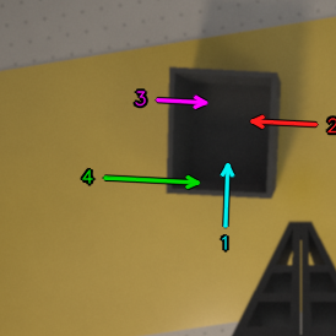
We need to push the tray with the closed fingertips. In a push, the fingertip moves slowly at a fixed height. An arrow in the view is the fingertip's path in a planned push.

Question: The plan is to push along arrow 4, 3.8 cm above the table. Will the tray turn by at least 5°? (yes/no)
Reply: yes

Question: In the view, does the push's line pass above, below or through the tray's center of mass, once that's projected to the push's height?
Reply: Below it

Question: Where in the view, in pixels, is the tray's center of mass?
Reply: (229, 133)
